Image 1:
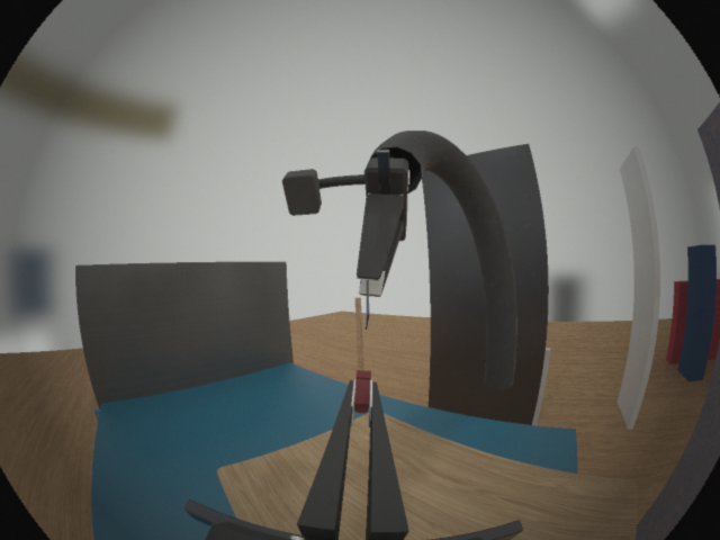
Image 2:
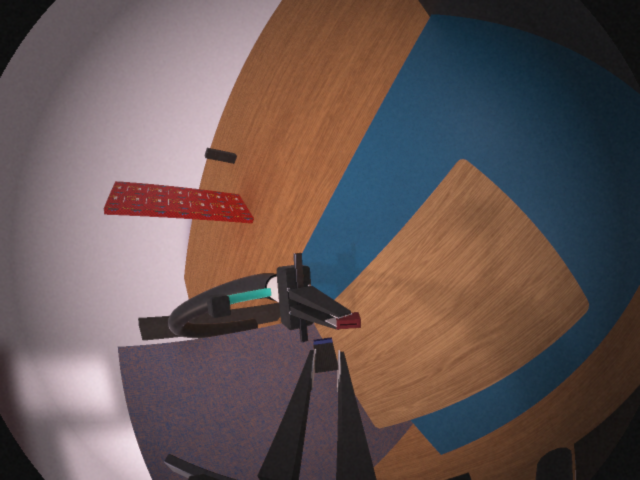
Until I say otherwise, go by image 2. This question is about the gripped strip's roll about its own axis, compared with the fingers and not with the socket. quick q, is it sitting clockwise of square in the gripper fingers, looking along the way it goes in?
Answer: no
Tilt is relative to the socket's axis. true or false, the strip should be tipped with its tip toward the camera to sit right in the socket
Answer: true
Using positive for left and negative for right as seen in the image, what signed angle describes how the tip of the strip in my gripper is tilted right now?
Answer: 6°
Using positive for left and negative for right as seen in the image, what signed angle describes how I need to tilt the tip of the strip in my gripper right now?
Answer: -6°
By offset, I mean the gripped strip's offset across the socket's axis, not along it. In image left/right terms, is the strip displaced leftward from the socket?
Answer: Yes
